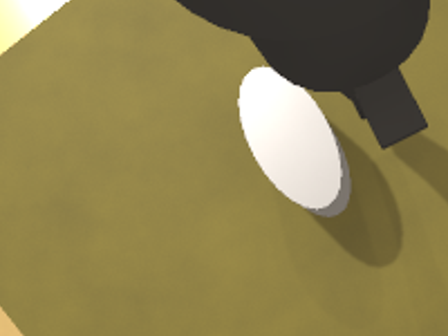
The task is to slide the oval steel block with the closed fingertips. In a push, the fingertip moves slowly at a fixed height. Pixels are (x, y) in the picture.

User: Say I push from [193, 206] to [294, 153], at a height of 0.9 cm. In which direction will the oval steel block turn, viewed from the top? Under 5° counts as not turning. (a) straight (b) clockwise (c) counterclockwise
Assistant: a
